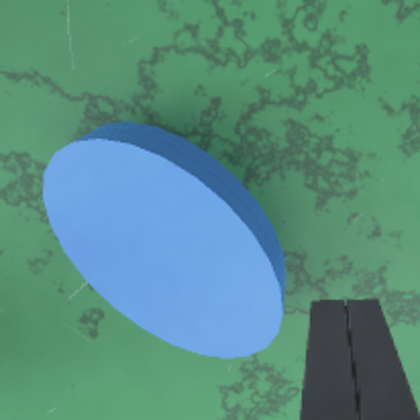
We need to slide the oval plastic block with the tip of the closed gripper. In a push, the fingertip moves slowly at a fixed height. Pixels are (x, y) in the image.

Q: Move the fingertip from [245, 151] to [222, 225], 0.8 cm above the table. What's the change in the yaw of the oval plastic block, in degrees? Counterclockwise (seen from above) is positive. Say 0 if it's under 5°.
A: -23
